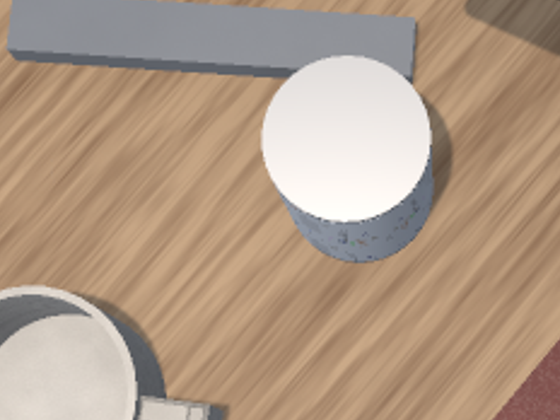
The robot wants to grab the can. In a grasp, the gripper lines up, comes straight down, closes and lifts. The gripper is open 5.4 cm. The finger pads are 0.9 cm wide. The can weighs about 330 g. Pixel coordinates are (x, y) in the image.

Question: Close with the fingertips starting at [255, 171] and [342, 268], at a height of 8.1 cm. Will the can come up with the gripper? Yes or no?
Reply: No
